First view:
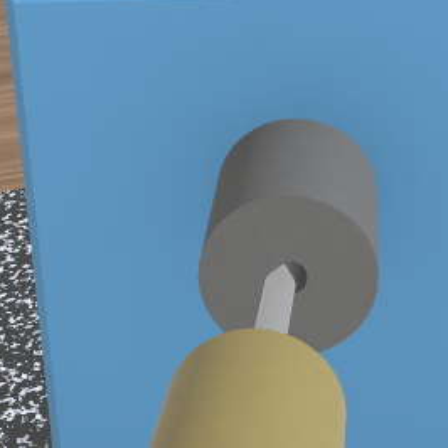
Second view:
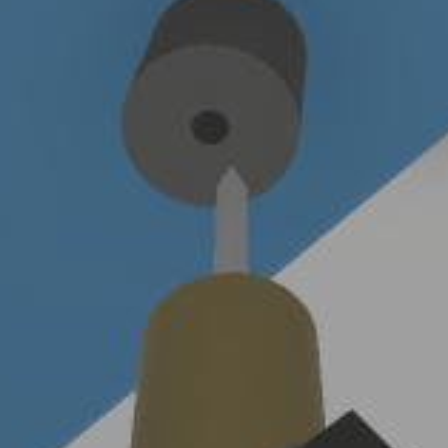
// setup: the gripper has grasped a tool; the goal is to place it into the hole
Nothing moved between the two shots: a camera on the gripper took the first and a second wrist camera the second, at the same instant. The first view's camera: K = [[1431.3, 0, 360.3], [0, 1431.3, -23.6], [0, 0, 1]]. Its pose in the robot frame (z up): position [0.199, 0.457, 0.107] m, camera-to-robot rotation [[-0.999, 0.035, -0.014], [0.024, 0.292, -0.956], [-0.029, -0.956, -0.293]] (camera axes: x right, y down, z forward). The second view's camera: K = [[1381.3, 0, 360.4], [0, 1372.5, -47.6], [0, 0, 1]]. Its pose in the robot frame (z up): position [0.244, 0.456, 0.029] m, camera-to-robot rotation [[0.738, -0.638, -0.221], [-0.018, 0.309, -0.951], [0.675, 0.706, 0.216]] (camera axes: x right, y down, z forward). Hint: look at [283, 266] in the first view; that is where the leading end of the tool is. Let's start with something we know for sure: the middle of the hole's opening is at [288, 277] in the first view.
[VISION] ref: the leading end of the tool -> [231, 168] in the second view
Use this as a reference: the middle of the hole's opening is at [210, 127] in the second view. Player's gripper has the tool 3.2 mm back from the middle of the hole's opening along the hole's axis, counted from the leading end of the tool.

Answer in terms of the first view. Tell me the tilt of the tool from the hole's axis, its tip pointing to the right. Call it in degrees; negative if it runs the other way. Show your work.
Tip at [283, 266]
20 mm back along its center line: [257, 399]
If it were straight, that would be at [266, 430]
The difference has a component of 11.1 px to the left
At about 16.88 px/mm, that's 11.1 / 16.88 = 0.7 mm
Its back end leans asin(0.7 / 20) = 2° that way, so its tip points to the right
Answer: 2
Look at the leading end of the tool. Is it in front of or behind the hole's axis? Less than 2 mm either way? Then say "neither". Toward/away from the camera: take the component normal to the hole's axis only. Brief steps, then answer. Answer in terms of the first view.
The first view: tip at [283, 266], hole at [288, 277]
The second view: tip at [231, 168], hole at [210, 127]
Let g be the gap along the axis, d the offset away from the first view's camera, and s the offset to the right in the first view
s ≈ -0.4 mm
In the first view it looks -0.7 mm out along the axis: 0.49 g + 0.87 d = -0.7
In the second view it looks 2.6 mm out along the axis: 0.42 g - 0.59 d + 0.69 s = 2.6
Solving: g = 3.2 mm, d = -2.6 mm
Answer: in front
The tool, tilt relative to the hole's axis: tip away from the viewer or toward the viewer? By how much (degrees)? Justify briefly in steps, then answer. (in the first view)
Tip at [283, 266]
20 mm back along its center line: [257, 399]
If it were straight, that would be at [266, 430]
The difference has a component of 28.6 px toward the viewer
At about 14.6 px/mm, that's 28.6 / 14.6 = 2.0 mm
Its back end leans asin(2.0 / 20) = 6° that way, so its tip points away from the viewer
Answer: away, 6°
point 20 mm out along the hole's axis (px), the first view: [272, 436]
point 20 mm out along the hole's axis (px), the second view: [176, 260]
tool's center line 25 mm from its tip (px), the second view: [229, 383]
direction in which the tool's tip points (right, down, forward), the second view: [-0.08, -0.35, 0.93]
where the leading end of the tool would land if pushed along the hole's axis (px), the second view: [235, 150]
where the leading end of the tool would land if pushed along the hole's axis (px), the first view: [285, 245]
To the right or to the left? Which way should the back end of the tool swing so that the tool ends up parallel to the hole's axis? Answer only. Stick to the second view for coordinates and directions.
left
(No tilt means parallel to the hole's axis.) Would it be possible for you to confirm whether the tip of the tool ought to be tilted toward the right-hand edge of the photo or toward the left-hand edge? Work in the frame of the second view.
It ought to be tilted toward the right-hand edge.
